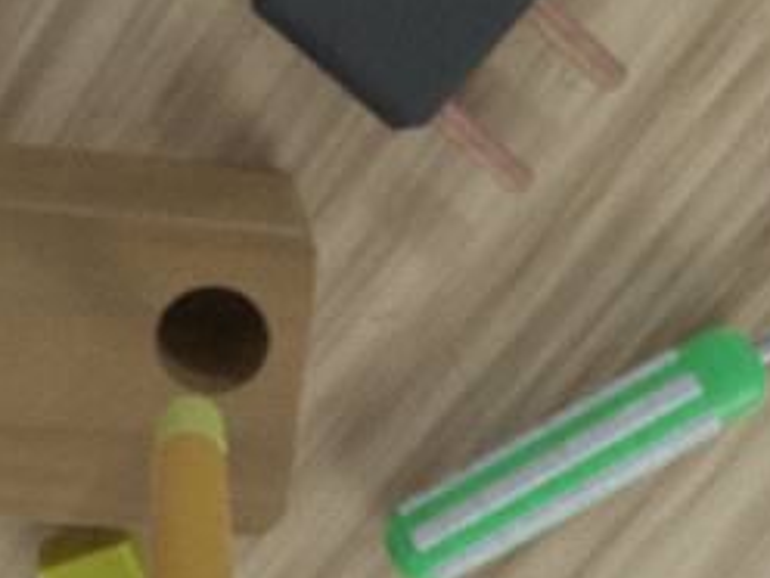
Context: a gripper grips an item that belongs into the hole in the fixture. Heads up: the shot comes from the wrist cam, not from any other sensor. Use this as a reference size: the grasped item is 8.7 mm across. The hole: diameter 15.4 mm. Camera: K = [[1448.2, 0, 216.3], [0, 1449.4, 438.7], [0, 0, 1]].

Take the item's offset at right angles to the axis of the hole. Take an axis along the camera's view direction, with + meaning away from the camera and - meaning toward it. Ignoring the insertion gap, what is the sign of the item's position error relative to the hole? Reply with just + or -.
+
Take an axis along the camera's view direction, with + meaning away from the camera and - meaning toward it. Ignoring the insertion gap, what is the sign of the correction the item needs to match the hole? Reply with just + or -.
-
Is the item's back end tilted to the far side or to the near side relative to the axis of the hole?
Near side
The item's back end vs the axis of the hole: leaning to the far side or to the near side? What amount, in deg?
3° to the near side
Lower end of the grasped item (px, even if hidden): (189, 425)
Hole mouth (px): (212, 340)
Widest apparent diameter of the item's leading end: 51 px
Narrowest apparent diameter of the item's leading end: 48 px
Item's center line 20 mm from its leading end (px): (189, 482)
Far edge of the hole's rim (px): (213, 394)
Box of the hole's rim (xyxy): [154, 285, 269, 394]
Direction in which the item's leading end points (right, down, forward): [-0.02, -0.35, 0.94]
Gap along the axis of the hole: 7.5 mm
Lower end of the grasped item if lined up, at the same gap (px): (213, 360)
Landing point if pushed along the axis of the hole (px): (189, 403)
